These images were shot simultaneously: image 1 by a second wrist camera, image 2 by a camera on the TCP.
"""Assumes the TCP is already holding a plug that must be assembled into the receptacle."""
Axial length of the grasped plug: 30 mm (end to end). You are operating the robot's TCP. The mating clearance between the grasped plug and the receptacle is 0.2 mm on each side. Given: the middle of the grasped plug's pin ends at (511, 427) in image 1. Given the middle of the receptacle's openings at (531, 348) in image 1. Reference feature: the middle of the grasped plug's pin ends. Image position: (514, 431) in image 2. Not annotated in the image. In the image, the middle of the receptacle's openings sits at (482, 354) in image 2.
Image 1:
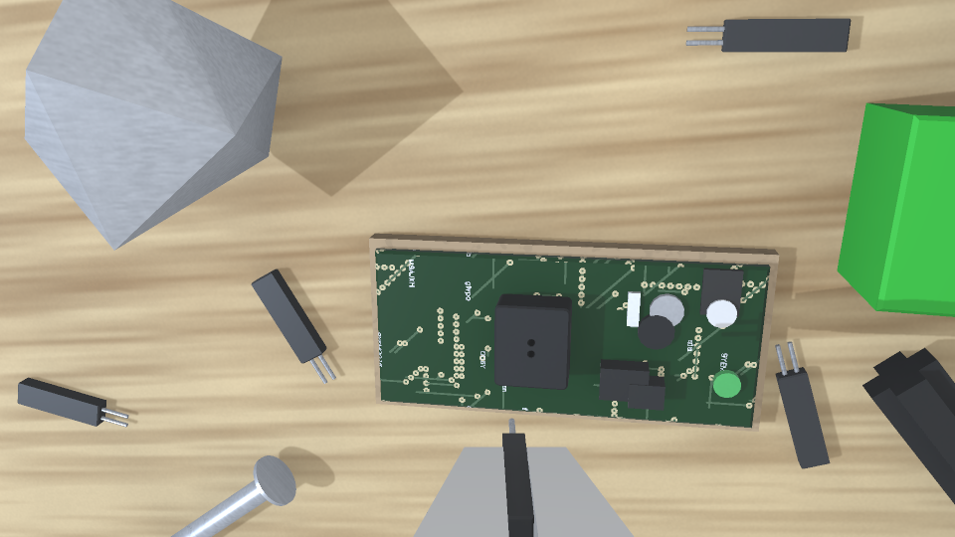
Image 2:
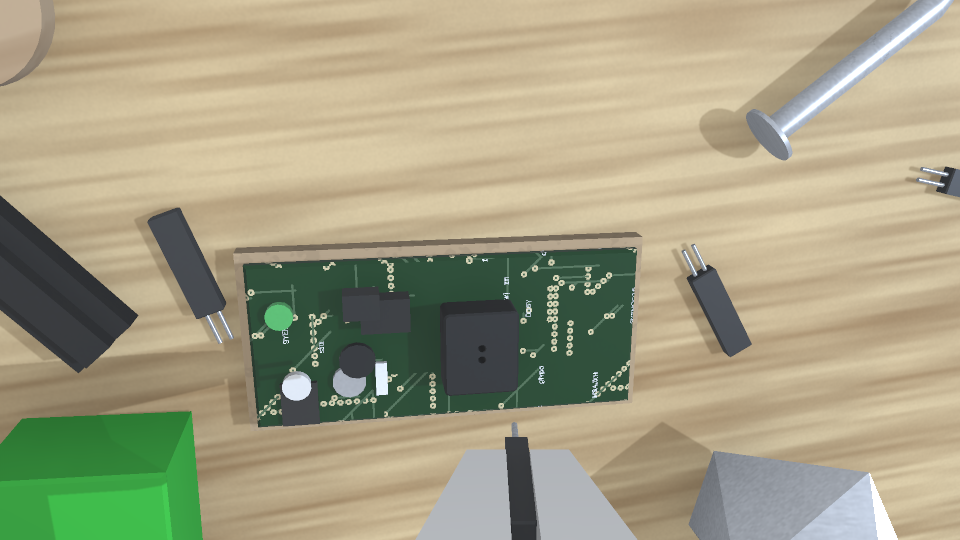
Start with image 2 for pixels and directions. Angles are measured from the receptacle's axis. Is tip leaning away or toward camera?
away
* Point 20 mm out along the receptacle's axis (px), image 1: (521, 389)
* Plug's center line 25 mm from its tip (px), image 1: (518, 516)
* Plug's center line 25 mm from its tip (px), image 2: (521, 521)
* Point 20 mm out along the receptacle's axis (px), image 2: (498, 397)
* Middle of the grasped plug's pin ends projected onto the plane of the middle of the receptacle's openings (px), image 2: (482, 352)
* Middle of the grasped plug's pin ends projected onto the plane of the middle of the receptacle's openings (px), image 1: (530, 350)
